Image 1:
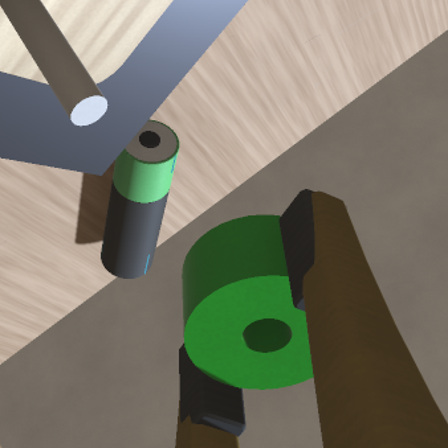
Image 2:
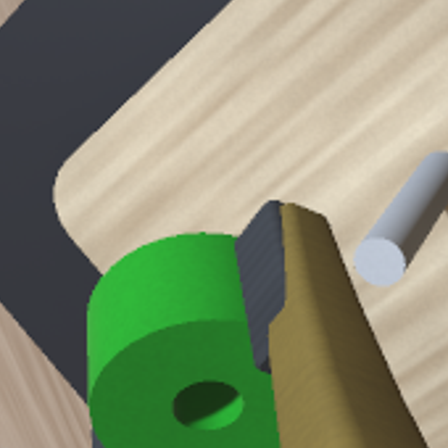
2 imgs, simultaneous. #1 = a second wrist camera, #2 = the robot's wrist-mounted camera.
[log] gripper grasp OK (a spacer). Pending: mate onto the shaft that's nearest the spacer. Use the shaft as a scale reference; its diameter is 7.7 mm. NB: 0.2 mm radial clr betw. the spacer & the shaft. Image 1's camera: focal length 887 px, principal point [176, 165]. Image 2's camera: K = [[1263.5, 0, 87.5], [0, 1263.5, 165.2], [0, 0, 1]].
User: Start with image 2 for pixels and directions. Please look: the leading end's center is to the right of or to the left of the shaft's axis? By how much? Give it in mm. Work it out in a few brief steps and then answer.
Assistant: Leading end at [196, 315], shaft at [379, 262]
Gap along the axis ≈ 41.6 mm
Pushed straight on, it lands at [301, 202]
Its miss has a component of 82.6 px left
Scale that way ≈ 6.66 px/mm
Offset = 82.6 / 6.66 = 12.4 mm
=> 12.4 mm left
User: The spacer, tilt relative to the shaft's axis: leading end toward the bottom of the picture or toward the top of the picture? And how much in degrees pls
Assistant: 17° up
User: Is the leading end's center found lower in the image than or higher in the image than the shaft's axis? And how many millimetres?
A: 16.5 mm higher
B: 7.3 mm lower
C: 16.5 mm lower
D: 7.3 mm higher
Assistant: D
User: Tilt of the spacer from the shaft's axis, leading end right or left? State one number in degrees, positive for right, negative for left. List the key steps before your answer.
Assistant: Leading end at [196, 315]
10 mm back along its center line: [203, 374]
If it were straight, that would be at [163, 350]
The difference has a component of 36.7 px right
At about 8.19 px/mm, that's 36.7 / 8.19 = 4.5 mm
Its rear end leans asin(4.5 / 10) = 27° that way, so its leading end points left
=> -27
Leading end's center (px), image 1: [258, 272]
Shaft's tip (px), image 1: [89, 111]
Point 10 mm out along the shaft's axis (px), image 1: [112, 147]
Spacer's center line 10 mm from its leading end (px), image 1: [264, 313]
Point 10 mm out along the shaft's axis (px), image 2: [361, 288]
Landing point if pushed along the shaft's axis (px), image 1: [148, 112]
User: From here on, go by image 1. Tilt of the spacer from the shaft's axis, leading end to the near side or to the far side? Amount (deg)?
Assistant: 26° to the far side
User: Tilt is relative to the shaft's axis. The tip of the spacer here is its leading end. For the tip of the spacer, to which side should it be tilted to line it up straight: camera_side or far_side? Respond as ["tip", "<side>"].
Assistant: ["tip", "camera_side"]
